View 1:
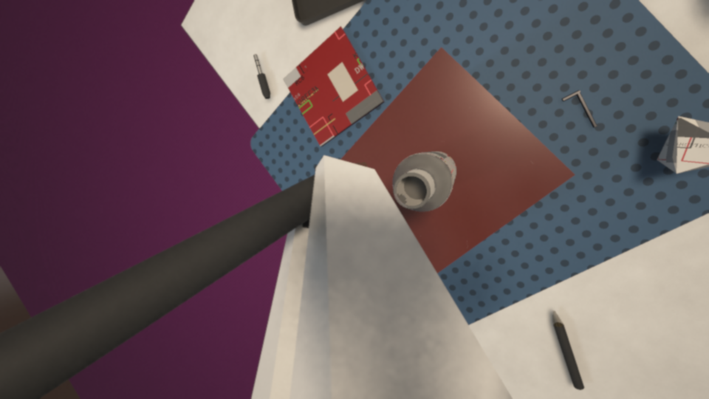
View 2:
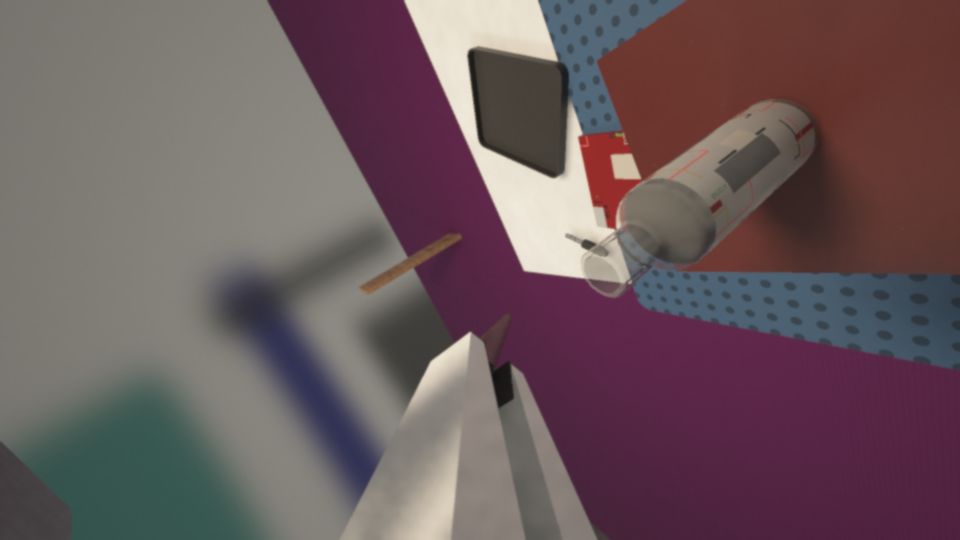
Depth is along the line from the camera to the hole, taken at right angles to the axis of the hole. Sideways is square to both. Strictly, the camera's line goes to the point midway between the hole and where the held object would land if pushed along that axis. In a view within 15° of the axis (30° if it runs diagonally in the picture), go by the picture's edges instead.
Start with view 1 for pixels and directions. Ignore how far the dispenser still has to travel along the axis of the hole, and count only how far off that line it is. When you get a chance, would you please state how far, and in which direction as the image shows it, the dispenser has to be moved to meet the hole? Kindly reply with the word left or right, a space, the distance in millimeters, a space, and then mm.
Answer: right 13.2 mm
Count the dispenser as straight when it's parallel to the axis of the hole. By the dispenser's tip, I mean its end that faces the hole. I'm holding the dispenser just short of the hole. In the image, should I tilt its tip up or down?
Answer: Down
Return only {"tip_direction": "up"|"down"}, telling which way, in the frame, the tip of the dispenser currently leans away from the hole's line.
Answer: {"tip_direction": "up"}
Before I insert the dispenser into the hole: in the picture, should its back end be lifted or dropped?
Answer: Lifted
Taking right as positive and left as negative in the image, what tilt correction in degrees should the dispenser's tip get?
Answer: -14°
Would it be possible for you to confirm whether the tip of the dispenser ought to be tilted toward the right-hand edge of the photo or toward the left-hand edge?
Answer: It ought to be tilted toward the left-hand edge.
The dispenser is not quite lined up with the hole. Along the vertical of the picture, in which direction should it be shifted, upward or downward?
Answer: Downward
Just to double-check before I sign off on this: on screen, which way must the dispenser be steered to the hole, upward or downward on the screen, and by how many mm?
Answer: Downward, 12.7 mm
